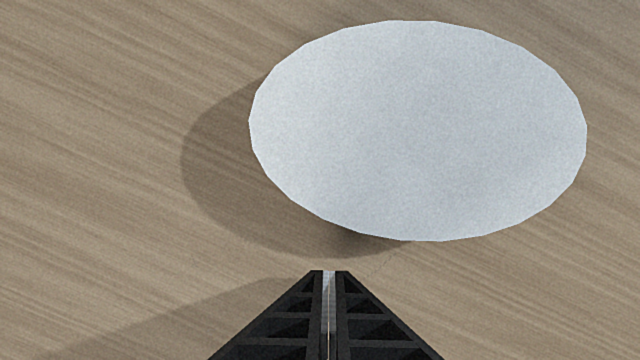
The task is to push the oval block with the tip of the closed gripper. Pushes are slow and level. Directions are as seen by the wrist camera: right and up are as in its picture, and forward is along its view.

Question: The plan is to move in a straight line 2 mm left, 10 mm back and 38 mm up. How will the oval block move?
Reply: It slides, and turns clockwise by about 20° (seen from above).
